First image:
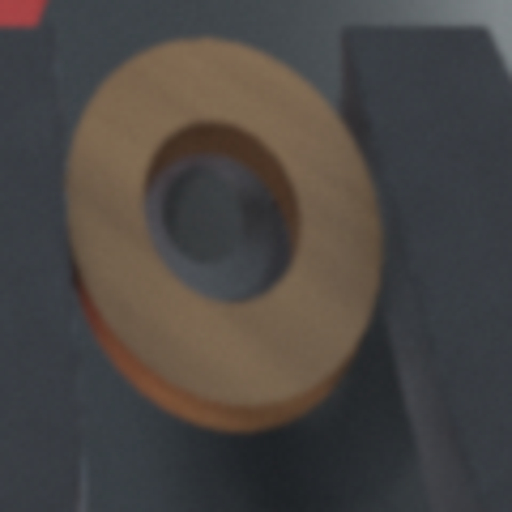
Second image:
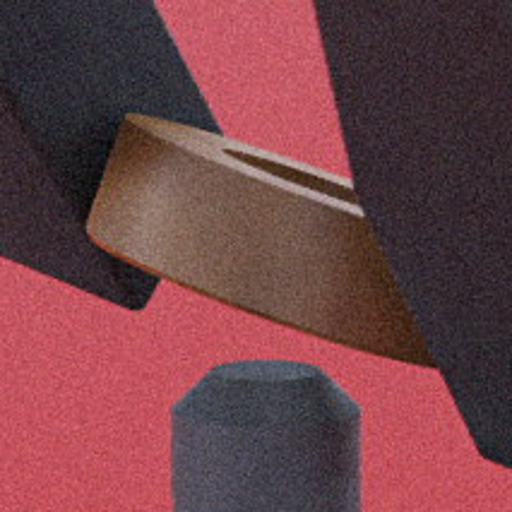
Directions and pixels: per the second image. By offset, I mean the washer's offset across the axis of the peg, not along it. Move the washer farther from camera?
Yes
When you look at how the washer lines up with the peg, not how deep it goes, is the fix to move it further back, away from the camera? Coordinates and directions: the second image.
Yes
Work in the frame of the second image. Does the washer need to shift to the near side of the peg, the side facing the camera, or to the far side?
far
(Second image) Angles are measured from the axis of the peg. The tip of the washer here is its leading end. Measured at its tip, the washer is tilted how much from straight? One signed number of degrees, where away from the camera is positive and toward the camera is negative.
-4°
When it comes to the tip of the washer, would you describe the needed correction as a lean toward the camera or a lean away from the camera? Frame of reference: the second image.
Away
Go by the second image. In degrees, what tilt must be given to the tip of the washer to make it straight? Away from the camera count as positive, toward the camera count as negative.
+4°
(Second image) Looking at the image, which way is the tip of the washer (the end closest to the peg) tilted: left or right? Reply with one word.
left
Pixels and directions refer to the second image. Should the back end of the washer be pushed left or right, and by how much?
Left, 19°
